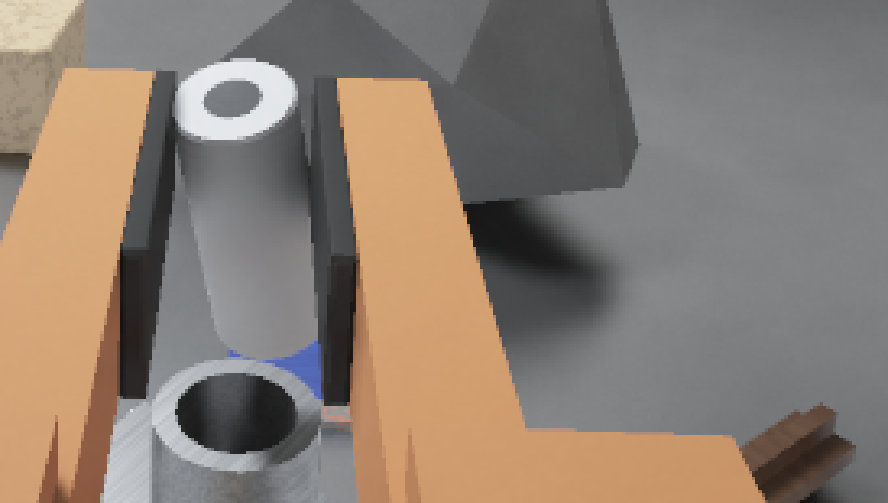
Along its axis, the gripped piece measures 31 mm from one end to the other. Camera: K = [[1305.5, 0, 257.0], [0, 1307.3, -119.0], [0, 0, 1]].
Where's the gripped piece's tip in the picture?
[271, 311]
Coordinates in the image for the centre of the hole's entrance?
[236, 411]
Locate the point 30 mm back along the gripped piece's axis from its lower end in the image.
[234, 109]
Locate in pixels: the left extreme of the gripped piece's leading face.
[214, 316]
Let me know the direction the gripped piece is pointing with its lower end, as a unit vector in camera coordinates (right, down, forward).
[0.13, 0.86, 0.49]
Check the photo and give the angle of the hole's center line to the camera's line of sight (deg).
52°
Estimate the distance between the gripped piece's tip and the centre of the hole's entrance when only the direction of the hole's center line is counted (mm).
11.3 mm
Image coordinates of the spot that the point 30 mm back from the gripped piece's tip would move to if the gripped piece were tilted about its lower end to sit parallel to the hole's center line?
[282, 70]
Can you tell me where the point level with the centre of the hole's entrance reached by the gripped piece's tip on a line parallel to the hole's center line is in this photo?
[268, 396]
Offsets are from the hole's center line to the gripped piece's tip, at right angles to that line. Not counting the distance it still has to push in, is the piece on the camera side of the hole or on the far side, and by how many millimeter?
On the far side, 3.0 mm.
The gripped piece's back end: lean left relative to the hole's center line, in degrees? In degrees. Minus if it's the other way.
9
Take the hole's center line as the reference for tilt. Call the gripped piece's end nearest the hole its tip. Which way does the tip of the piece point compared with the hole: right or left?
Right
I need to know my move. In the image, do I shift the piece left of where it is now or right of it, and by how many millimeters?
Left of it, 3.6 mm
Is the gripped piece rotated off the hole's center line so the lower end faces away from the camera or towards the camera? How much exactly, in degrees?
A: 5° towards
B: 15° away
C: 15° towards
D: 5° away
B
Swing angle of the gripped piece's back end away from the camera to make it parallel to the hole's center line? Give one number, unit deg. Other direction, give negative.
15
